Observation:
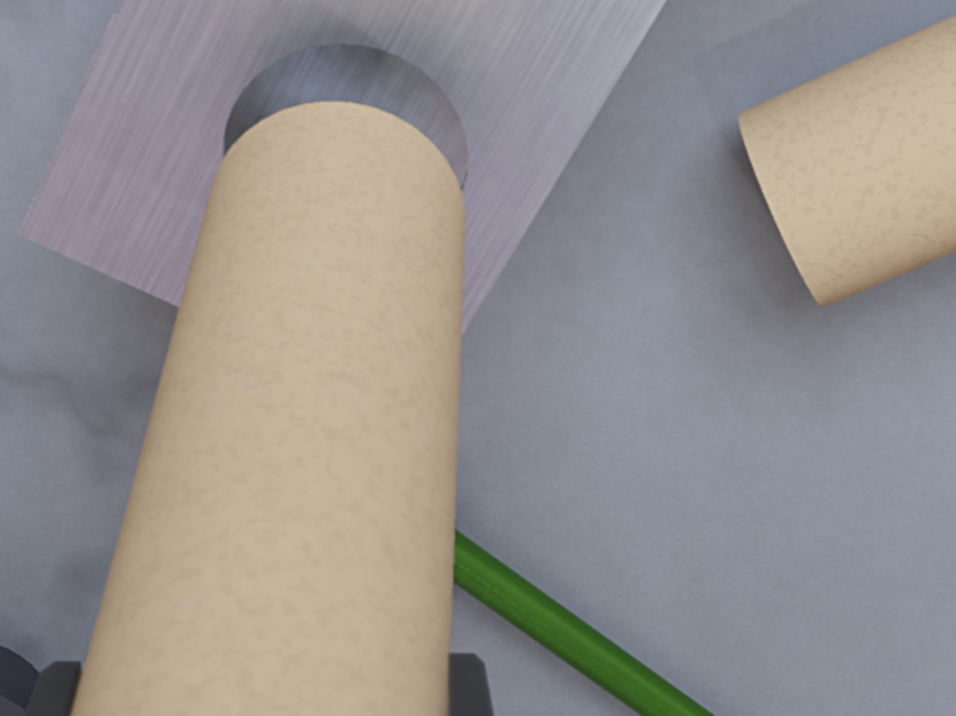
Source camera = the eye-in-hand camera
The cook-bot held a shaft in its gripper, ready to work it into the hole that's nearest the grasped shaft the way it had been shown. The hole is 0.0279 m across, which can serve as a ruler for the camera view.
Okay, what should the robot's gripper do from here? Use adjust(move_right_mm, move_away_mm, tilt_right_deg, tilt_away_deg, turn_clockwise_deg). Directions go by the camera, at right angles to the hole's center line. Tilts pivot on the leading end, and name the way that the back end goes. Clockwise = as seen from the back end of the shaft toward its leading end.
adjust(-0.1, 0.0, 0, 0, 0)
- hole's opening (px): [345, 159]
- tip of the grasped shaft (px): [336, 220]
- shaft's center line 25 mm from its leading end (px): [319, 337]
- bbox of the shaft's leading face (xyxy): [208, 102, 464, 331]
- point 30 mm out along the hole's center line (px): [326, 287]
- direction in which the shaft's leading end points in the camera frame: [0.03, -0.54, 0.84]
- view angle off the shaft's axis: 27°
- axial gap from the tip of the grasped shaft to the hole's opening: 15 mm
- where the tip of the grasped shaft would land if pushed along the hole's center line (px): [345, 159]
